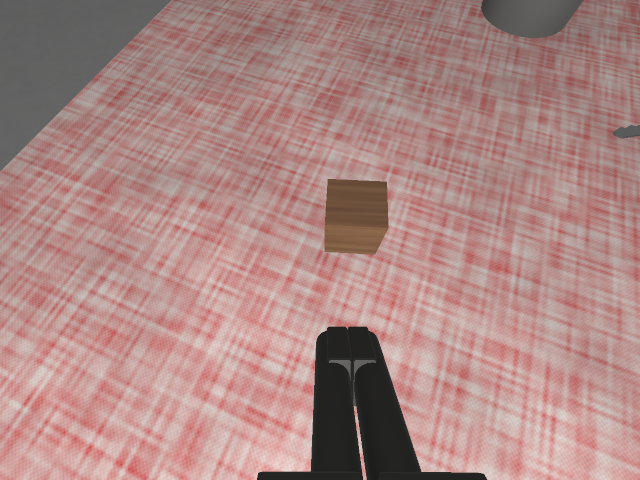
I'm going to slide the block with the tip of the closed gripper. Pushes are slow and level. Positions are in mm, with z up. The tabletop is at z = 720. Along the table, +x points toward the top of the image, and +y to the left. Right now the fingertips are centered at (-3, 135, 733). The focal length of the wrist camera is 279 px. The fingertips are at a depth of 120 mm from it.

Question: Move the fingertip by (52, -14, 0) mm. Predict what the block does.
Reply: It slides, and turns counterclockwise by about 15° (seen from above).

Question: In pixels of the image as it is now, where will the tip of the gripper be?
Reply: (371, 236)
